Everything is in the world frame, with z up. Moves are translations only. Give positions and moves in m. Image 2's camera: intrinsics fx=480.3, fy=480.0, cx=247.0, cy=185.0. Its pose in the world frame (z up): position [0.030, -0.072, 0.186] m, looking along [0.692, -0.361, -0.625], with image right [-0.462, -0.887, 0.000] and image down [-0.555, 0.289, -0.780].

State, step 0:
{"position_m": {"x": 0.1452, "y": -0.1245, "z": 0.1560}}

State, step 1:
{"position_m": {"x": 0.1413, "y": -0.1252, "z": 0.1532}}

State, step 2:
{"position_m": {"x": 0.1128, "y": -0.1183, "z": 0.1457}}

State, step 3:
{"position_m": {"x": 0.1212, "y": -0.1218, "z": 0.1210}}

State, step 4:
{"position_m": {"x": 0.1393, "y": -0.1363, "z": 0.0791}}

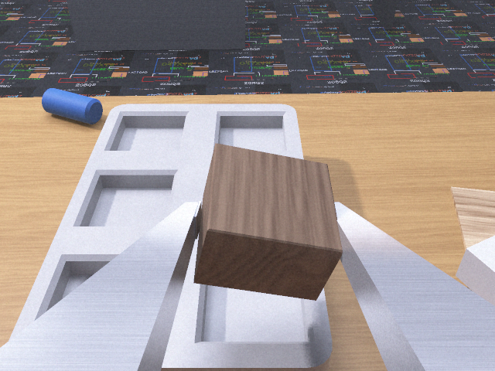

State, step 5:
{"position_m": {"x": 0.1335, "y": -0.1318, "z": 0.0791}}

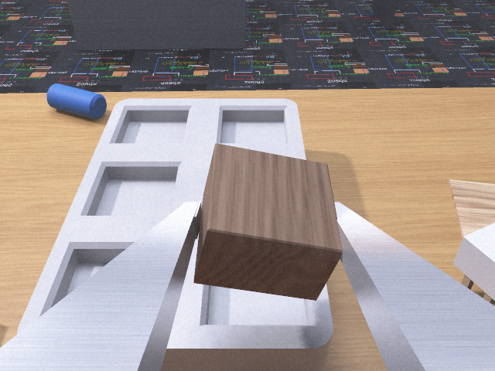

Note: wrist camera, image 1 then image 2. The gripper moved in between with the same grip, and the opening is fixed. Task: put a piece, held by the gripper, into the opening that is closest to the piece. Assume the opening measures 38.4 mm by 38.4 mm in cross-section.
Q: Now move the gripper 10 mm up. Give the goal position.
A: {"x": 0.1335, "y": -0.1318, "z": 0.0891}
